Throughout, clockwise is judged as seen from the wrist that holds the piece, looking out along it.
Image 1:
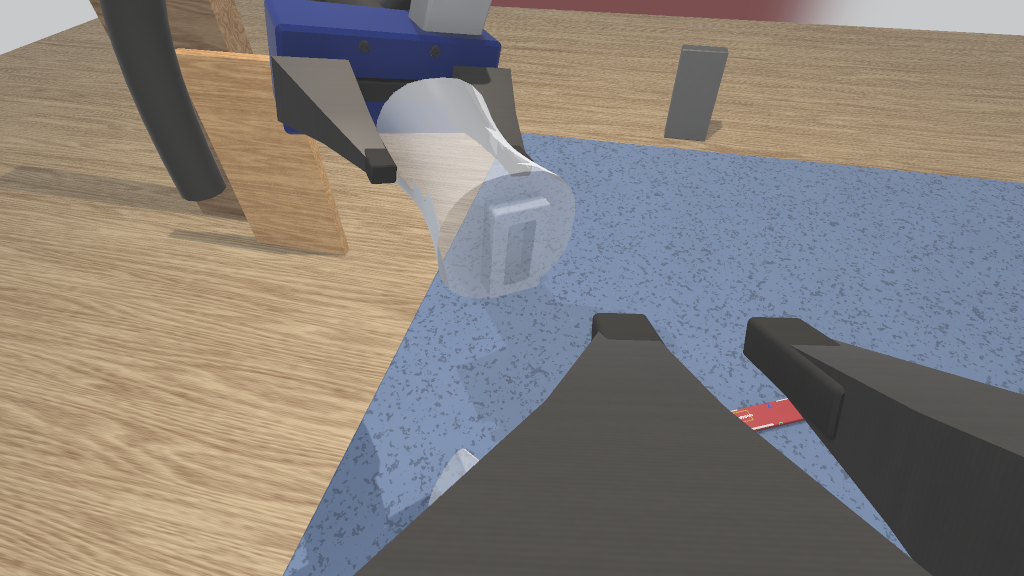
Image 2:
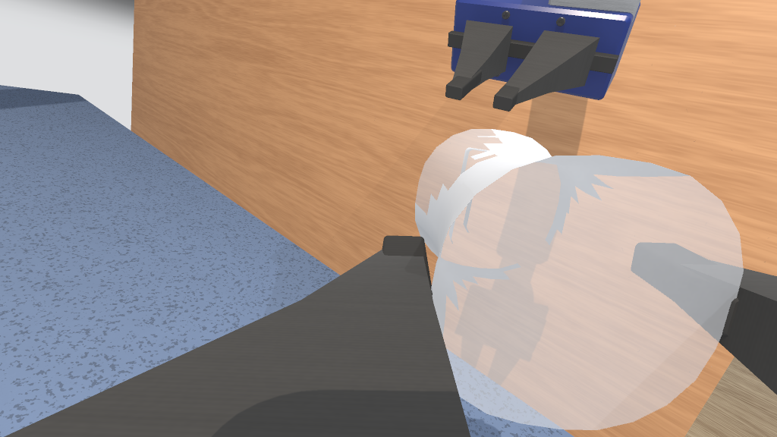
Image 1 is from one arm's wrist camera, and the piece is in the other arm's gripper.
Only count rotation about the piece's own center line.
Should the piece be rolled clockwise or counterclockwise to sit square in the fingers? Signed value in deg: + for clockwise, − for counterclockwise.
-7
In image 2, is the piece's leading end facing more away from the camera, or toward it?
away
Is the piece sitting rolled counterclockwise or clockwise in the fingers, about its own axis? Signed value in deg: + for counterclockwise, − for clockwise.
-7
